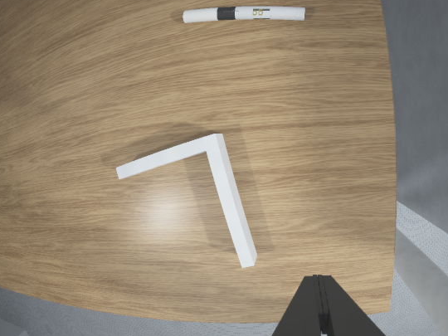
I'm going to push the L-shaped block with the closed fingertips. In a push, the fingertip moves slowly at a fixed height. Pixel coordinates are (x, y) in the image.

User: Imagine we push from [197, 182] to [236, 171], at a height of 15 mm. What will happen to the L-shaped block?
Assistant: It slides along with almost no turn.
